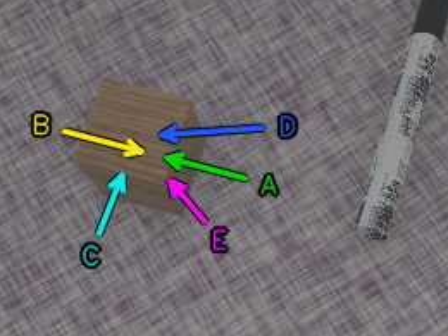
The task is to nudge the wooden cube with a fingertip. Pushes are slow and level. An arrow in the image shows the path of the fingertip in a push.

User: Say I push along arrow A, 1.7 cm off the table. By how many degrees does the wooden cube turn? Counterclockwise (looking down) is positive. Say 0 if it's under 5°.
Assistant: 0
